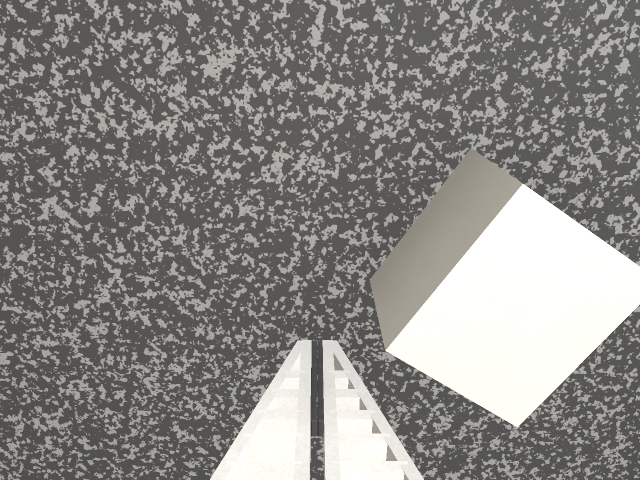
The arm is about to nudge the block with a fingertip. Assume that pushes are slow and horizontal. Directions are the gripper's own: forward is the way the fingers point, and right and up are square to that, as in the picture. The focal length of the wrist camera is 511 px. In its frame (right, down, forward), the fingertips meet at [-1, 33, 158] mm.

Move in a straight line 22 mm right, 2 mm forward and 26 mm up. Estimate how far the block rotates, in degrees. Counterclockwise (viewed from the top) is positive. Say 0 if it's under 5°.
-13

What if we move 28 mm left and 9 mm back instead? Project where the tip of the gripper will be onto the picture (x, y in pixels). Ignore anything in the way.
[220, 366]

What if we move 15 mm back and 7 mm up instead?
[317, 360]

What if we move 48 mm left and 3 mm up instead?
[159, 339]

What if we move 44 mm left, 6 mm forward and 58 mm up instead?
[158, 159]
